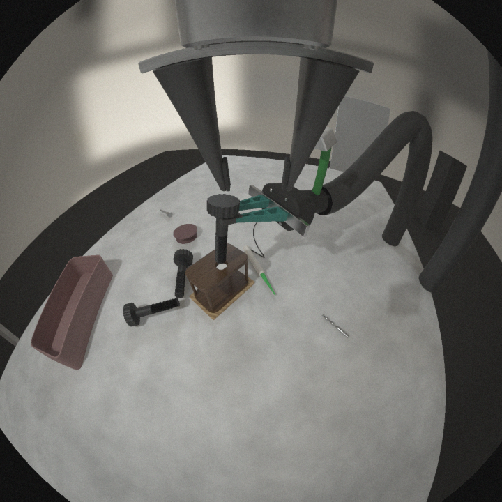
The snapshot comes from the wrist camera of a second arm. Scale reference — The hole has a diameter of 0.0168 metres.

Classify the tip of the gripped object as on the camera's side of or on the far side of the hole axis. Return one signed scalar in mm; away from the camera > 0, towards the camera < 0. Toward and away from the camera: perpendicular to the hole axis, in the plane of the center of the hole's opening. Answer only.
1.5

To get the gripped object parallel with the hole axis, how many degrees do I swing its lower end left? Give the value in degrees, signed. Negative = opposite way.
-8.7

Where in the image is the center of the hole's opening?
(221, 264)

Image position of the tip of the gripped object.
(220, 260)

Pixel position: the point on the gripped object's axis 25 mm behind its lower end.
(221, 246)

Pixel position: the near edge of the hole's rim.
(222, 268)

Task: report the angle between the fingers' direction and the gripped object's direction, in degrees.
90.0

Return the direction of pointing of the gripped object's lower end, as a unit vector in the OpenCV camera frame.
[-0.14, 0.76, 0.64]

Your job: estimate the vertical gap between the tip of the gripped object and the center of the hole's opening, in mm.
7.6

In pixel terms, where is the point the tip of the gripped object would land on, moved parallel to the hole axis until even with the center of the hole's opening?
(221, 263)
